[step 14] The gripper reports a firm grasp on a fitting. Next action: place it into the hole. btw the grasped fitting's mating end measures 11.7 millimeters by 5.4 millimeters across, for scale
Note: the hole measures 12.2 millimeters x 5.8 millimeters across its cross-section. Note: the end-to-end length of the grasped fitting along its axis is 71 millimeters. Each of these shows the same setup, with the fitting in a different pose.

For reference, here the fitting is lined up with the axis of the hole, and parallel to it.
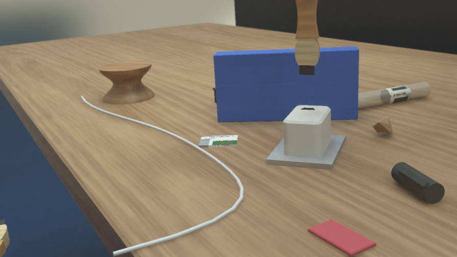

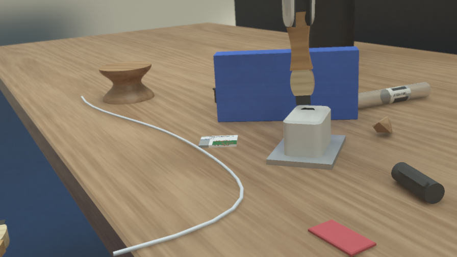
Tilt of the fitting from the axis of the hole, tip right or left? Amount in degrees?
3.3 degrees right
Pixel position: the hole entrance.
[308, 108]
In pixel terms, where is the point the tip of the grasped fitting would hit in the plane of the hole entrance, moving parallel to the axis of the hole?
[304, 108]

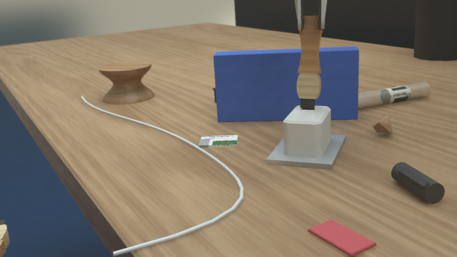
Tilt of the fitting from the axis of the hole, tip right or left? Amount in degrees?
2.5 degrees left
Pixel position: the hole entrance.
[308, 108]
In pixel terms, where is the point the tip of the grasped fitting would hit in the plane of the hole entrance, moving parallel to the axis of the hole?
[308, 108]

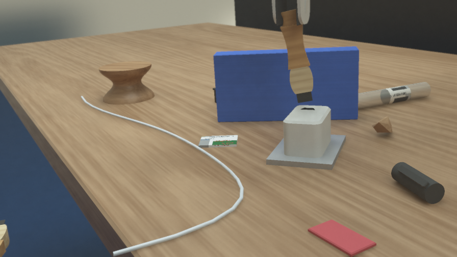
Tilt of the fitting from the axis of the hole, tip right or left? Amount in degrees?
9.2 degrees right
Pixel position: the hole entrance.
[308, 108]
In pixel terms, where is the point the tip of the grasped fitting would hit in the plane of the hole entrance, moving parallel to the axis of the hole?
[305, 108]

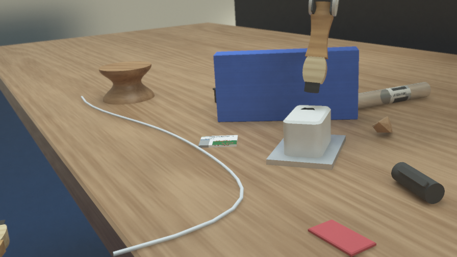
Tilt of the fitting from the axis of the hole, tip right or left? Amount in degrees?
8.1 degrees left
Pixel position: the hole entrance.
[308, 108]
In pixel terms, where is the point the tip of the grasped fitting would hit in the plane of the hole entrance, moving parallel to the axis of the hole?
[312, 109]

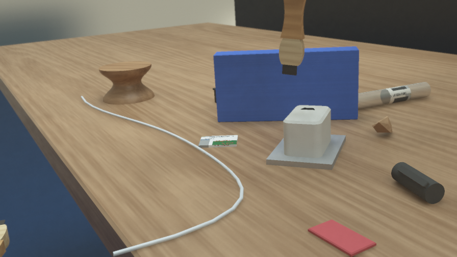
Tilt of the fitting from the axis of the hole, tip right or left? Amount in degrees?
4.6 degrees left
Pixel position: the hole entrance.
[308, 108]
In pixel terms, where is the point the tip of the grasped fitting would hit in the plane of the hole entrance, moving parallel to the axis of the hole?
[291, 110]

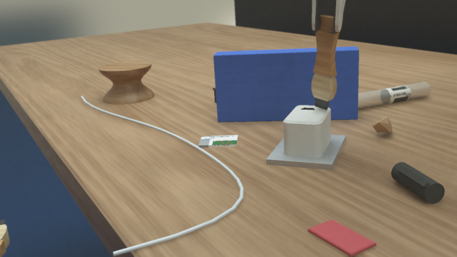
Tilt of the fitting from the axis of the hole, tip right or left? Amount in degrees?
3.0 degrees left
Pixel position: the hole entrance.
[308, 108]
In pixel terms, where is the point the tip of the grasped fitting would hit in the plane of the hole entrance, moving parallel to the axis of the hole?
[322, 109]

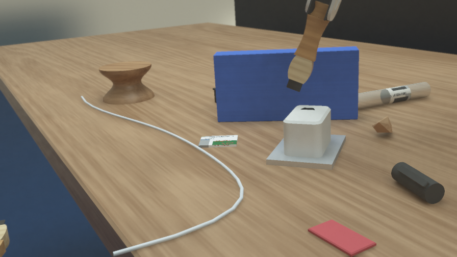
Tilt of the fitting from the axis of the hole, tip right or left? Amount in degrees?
19.6 degrees left
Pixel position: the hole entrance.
[308, 108]
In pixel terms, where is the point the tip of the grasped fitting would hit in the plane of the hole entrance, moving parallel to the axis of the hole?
[293, 104]
